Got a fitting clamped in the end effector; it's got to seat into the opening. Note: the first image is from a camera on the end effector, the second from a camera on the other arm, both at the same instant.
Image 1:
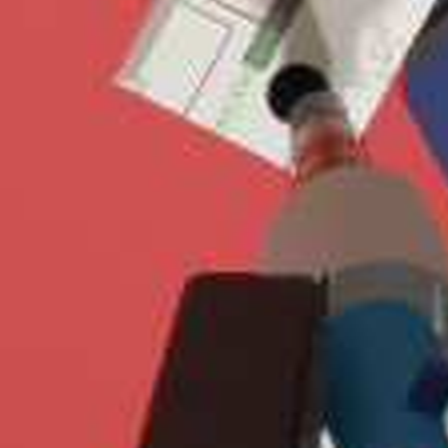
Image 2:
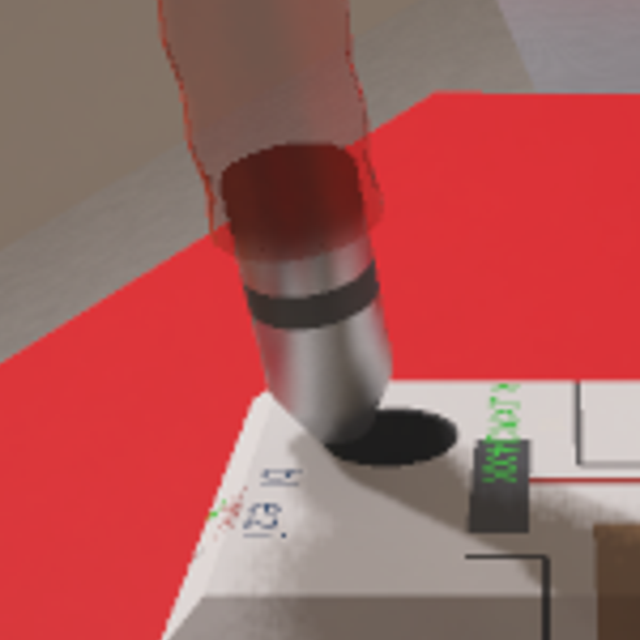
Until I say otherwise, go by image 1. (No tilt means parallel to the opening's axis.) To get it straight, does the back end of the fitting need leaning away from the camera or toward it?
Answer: Away from the camera
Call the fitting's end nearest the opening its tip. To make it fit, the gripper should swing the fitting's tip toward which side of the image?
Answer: Right
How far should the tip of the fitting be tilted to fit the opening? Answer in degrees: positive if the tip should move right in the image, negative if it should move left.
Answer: +8°
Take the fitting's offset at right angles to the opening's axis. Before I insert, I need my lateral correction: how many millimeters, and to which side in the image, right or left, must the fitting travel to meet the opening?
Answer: 3.0 mm, left
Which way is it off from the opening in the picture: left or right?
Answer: Right
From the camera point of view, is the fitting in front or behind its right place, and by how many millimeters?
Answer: Behind, 1.6 mm
